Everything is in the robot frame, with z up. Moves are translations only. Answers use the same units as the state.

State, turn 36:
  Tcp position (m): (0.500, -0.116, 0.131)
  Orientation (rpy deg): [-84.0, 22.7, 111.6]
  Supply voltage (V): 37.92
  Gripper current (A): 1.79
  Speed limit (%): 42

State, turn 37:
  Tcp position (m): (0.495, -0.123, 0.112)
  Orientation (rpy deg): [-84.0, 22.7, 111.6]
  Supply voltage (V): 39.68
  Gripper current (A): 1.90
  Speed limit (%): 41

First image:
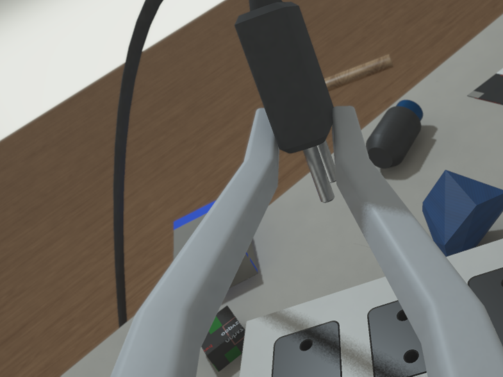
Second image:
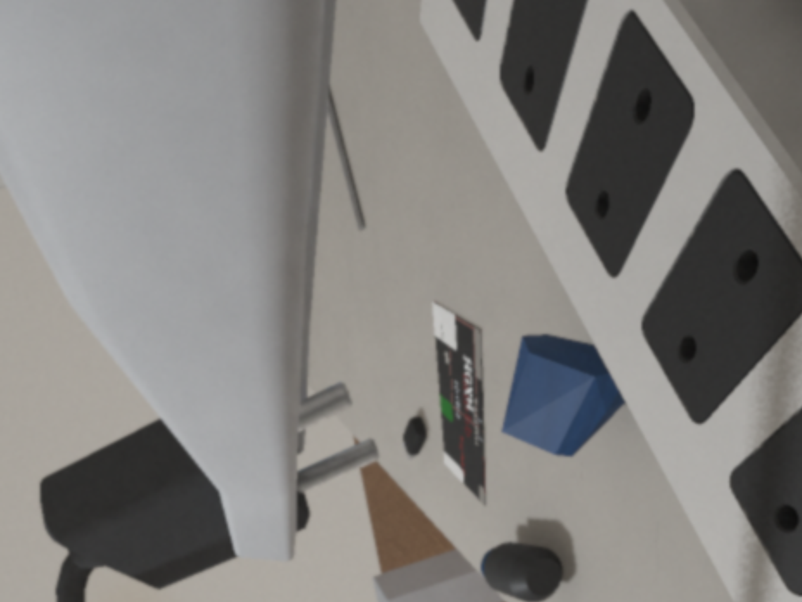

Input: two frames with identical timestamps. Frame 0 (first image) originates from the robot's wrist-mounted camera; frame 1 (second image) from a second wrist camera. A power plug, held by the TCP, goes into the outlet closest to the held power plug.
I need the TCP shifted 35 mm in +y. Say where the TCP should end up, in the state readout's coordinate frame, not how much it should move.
(0.495, -0.088, 0.112)
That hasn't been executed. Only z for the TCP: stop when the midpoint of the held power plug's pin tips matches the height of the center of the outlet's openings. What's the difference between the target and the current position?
(0.000, 0.000, -0.069)
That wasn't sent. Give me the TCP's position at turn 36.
(0.500, -0.116, 0.131)
